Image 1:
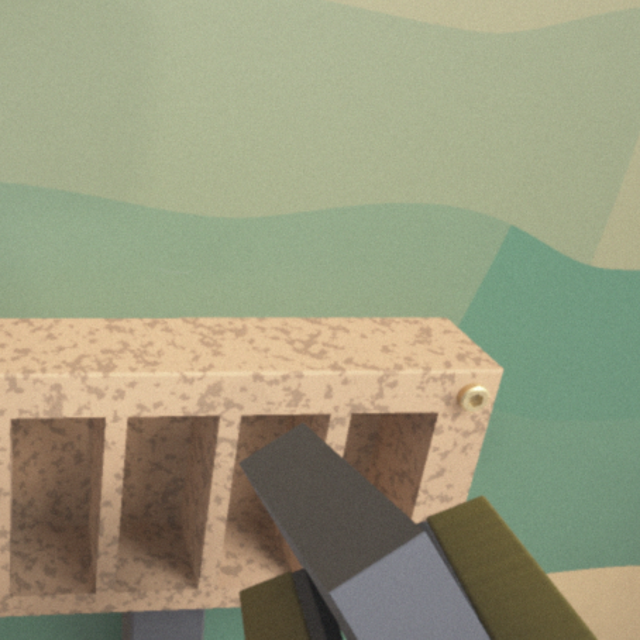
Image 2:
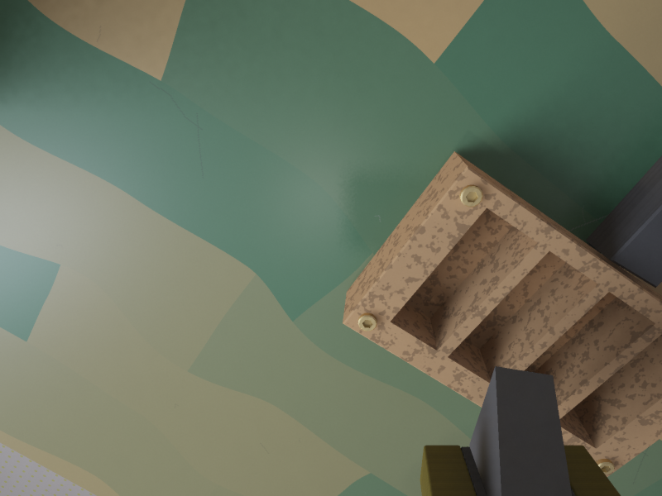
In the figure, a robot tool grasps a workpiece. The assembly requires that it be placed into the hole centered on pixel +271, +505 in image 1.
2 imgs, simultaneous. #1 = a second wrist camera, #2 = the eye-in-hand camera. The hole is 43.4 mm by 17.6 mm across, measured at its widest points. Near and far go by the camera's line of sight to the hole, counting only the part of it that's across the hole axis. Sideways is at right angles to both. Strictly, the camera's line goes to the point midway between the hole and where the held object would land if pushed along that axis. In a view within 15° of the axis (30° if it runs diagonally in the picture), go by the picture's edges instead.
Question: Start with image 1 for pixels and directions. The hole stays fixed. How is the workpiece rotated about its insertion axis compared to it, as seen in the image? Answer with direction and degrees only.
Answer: counterclockwise 33 degrees

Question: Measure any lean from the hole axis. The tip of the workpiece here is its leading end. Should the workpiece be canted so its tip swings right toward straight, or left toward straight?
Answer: Right

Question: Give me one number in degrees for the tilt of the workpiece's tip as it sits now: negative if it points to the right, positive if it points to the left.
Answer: +7°

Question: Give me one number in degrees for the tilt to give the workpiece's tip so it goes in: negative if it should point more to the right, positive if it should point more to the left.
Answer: -7°

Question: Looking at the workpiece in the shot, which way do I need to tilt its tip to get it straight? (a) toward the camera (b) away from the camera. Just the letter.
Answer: a

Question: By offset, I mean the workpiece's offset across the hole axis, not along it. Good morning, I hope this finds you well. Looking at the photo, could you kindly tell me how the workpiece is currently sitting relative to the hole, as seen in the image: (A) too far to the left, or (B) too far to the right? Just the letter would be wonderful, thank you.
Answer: B

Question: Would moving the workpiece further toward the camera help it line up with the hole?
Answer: No

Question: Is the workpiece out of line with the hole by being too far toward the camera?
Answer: Yes
